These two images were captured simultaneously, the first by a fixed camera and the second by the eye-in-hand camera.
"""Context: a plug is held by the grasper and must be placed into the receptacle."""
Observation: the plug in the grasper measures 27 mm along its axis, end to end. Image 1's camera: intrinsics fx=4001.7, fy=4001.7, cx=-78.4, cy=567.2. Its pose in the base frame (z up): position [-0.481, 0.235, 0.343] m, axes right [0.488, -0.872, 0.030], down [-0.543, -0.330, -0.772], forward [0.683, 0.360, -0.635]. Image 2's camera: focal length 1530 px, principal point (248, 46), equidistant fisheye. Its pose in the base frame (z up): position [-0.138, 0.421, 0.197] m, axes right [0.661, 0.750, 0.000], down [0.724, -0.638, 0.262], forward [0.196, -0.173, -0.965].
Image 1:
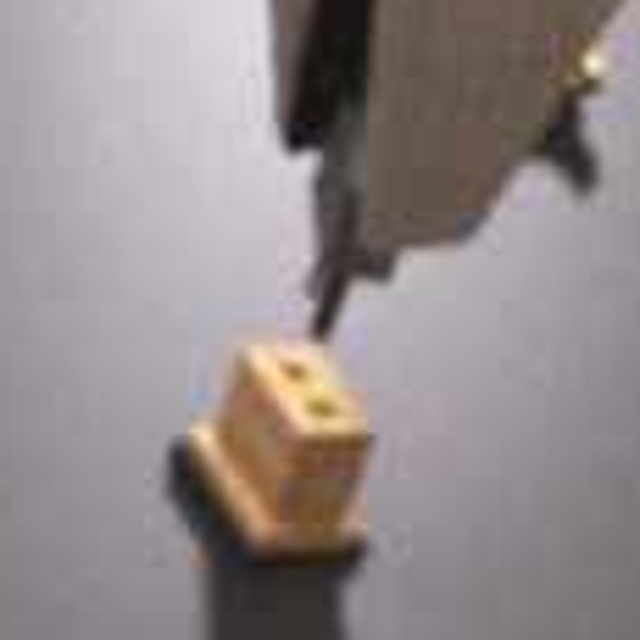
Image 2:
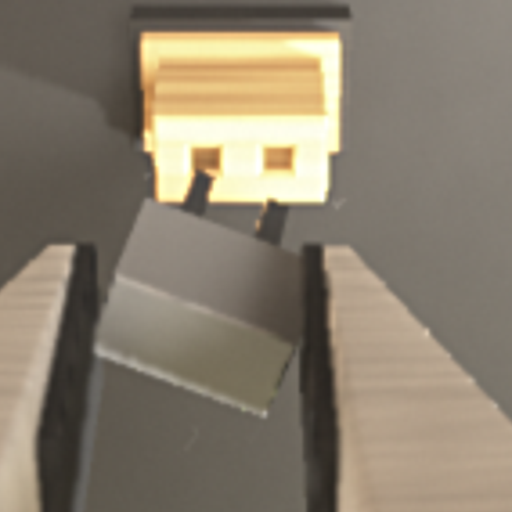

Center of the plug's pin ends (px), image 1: (315, 315)
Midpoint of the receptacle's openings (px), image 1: (309, 389)
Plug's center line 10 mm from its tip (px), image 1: (339, 256)
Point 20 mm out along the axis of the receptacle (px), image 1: (354, 257)
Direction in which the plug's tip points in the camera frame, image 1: [-0.23, 0.69, 0.68]
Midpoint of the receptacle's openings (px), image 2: (240, 160)
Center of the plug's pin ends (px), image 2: (238, 195)
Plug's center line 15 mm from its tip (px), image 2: (214, 274)
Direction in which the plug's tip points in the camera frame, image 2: [0.15, -0.41, 0.90]
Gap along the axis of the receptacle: 11 mm
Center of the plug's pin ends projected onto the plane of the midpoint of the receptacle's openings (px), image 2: (239, 139)
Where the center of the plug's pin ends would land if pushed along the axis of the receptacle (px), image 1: (290, 389)
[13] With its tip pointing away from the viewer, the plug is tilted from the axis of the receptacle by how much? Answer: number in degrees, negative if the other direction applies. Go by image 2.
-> 3
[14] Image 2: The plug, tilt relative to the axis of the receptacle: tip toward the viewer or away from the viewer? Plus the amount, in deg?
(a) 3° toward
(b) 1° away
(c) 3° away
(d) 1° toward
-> c
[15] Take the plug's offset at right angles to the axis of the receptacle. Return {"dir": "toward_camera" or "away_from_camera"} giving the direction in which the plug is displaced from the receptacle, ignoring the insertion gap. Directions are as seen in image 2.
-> {"dir": "toward_camera"}
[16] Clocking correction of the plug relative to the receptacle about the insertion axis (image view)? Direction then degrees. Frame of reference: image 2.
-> CCW 19 deg
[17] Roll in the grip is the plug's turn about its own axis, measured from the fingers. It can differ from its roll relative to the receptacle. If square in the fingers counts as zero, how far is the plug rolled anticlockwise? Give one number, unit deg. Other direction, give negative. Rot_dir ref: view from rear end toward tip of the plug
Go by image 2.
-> -19
